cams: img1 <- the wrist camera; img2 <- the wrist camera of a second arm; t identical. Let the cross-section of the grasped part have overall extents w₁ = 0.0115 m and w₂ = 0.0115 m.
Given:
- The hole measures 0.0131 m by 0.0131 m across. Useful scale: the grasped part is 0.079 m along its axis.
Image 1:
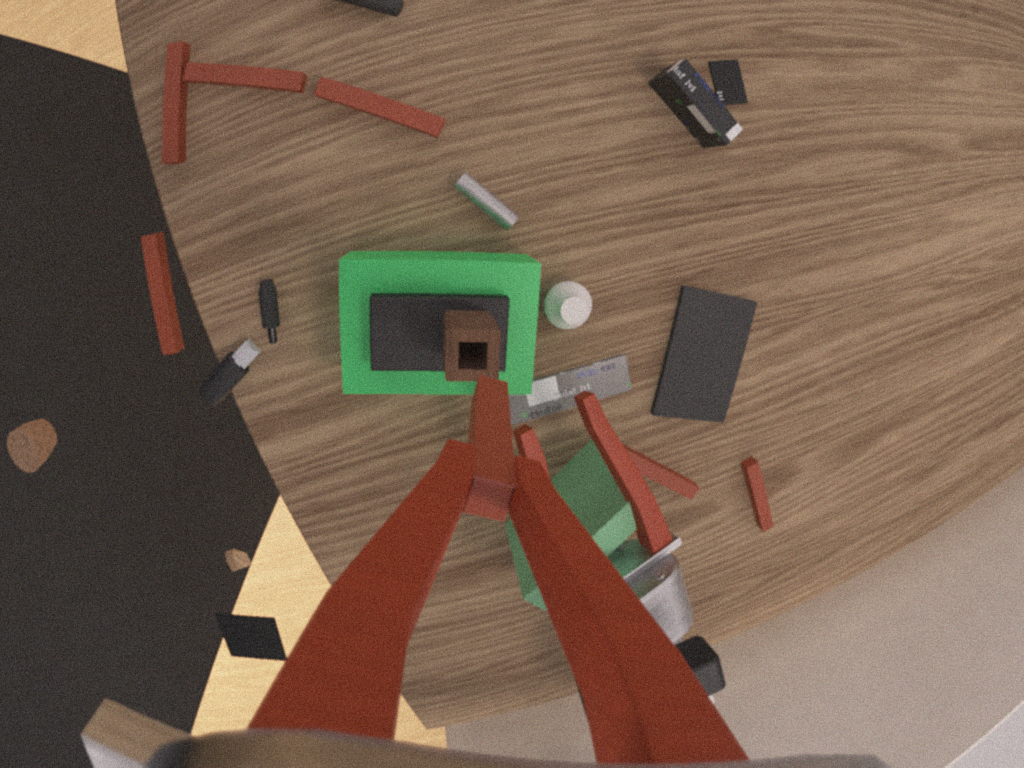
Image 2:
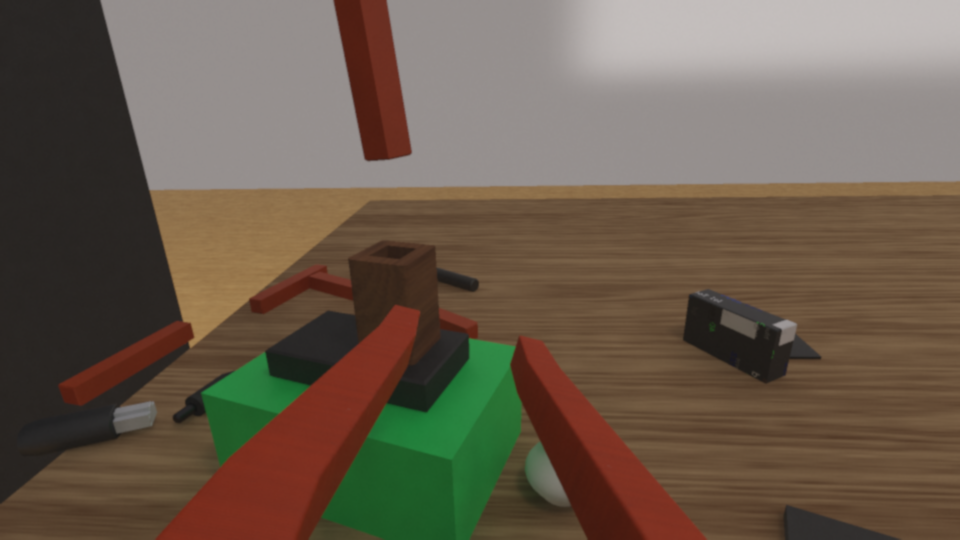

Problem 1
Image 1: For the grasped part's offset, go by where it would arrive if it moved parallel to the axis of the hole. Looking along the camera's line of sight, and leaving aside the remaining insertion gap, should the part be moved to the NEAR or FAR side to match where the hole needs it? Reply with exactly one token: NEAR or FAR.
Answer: NEAR

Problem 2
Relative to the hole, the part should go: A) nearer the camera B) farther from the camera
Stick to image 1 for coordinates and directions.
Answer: A

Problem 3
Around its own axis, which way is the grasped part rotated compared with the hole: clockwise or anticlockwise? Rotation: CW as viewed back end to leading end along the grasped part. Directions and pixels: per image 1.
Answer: Clockwise

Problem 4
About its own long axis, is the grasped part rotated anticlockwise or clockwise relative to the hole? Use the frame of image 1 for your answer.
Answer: Clockwise

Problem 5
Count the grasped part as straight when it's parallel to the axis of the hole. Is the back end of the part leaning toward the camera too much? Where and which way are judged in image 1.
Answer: Yes

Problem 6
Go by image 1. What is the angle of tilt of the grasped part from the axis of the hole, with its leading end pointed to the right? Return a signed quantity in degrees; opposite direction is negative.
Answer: 6

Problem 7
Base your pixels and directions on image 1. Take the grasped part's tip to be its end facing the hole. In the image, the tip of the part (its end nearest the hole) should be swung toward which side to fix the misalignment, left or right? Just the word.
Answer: left
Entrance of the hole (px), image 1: x=472, y=355
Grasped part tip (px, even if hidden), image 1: x=489, y=390
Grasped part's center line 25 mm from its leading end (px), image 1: x=489, y=416
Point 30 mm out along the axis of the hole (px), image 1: x=478, y=378
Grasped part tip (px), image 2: x=388, y=158
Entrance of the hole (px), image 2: x=393, y=252
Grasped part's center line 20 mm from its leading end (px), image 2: x=377, y=96
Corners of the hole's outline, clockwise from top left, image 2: x=368, y=255, x=387, y=245, x=416, y=248, x=399, y=259
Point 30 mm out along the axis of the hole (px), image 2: x=386, y=171
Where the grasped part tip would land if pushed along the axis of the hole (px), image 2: x=397, y=255
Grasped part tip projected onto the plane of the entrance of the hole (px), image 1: x=481, y=363

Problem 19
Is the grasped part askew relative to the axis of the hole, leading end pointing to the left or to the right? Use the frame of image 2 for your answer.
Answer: Right

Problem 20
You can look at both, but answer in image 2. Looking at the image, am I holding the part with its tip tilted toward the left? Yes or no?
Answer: No
